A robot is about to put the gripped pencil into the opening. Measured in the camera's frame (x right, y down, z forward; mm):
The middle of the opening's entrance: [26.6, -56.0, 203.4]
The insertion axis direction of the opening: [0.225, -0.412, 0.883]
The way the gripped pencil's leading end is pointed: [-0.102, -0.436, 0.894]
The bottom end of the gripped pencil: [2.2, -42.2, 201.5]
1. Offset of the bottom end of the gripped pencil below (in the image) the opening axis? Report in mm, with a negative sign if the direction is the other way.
11.6

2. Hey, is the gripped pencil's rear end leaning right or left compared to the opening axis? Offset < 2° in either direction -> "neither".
Right

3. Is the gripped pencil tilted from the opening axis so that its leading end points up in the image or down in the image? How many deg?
Up, 1°

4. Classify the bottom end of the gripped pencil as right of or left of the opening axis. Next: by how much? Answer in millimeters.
Left, 22.0 mm
